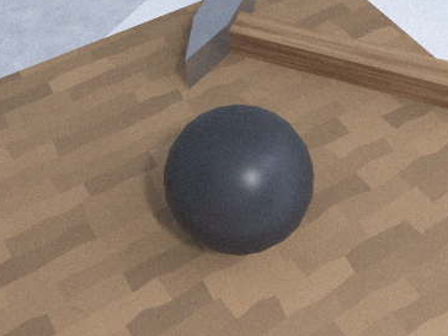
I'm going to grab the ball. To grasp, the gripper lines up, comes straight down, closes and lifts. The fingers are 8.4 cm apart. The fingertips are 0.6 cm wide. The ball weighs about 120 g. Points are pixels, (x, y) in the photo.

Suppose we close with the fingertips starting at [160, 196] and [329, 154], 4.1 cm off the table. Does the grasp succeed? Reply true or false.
true
